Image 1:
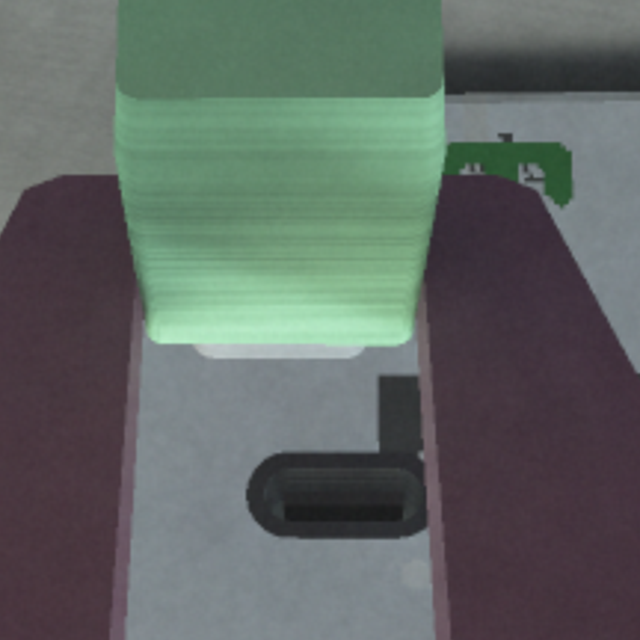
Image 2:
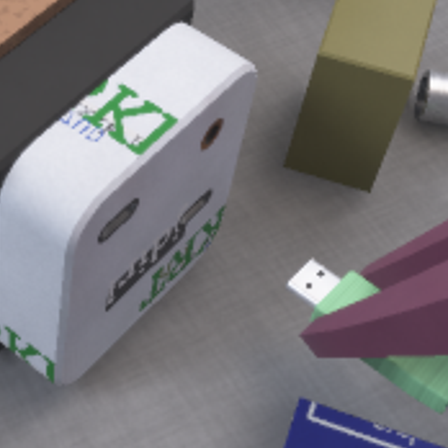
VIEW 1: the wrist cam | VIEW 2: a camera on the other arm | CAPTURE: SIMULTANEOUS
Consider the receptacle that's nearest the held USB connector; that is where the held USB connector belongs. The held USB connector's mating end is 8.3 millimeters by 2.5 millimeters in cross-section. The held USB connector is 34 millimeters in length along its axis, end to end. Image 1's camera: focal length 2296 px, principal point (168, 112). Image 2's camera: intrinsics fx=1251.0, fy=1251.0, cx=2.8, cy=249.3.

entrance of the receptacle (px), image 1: (343, 494)
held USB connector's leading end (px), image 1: (279, 334)
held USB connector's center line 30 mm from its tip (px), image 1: (279, 77)
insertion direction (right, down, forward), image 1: [0.08, 0.38, 0.92]
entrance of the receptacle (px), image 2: (195, 208)
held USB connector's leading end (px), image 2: (298, 273)
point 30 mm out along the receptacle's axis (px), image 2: (331, 299)
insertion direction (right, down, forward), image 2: [-0.74, -0.55, 0.39]
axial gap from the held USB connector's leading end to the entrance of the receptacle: 21.9 mm
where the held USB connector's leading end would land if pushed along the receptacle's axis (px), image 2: (201, 208)
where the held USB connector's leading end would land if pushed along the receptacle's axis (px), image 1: (293, 449)
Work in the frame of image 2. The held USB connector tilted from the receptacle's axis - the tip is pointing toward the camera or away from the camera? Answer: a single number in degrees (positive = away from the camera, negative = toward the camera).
1
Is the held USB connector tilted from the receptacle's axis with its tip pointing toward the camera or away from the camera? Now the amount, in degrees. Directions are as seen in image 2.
away, 1 deg
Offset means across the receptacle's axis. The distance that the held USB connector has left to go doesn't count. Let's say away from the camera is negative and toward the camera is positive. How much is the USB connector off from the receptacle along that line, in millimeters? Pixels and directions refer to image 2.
-3.6 mm
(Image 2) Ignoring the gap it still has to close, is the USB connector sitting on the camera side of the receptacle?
No
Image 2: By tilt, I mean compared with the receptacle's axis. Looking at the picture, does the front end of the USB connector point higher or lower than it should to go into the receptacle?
higher
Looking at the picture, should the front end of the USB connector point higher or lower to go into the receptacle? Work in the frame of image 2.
lower
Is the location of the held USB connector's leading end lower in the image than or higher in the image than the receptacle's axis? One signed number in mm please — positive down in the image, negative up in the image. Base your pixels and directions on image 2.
-0.7
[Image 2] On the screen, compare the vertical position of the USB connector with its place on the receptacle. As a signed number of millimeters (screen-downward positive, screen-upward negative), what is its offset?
-0.7 mm
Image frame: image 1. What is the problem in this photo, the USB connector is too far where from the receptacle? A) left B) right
A
